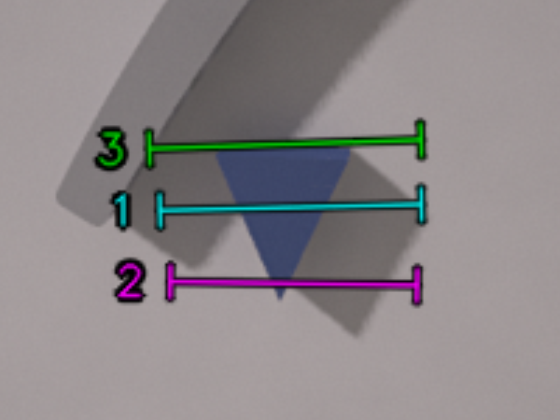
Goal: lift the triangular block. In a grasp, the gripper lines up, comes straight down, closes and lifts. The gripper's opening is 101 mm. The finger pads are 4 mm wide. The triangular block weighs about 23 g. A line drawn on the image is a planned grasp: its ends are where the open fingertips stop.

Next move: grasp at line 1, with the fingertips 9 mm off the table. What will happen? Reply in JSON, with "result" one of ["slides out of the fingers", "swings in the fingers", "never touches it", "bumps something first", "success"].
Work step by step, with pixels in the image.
Open fingertips: [160, 210] and [421, 204]
Way in: clear.
The fingers overlap it by 9 mm from their tips.
Width at the pads: 31 mm
Once gripped, the pads press on it about 20° from head-on.
Weight: about 23 g
Center of mass: [283, 200], 2 mm horizontally from the middle of where it's gripped
The pads can hold that.
Answer: {"result": "success"}
